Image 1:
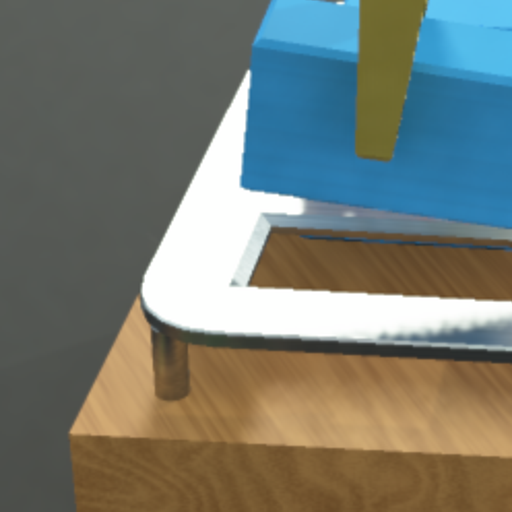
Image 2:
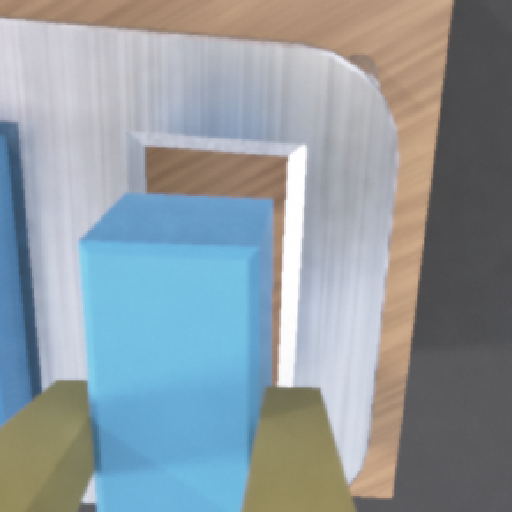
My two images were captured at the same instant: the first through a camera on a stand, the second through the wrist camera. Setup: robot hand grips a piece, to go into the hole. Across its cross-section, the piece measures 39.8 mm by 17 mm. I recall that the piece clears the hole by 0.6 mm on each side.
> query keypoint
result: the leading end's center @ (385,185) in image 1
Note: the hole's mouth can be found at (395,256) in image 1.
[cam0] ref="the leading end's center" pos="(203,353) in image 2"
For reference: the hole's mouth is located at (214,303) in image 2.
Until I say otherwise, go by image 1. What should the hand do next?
Tilt the piece's back end 7.0° to the left, pivoting on its leading end. Roll it 2.1° clockwise, as seen from its back end. Shift the piece 1 mm to the right. Then slide it straight in.
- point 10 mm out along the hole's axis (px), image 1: (395,198)
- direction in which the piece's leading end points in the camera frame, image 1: [-0.20, 0.88, 0.43]
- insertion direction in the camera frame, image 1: [-0.08, 0.89, 0.45]
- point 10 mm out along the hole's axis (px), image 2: (205,336)
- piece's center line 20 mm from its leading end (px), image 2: (180,420)
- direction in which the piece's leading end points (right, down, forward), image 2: [-0.03, -0.39, 0.92]
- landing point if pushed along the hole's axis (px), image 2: (214,311)
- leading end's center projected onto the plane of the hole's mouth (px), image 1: (386,256)
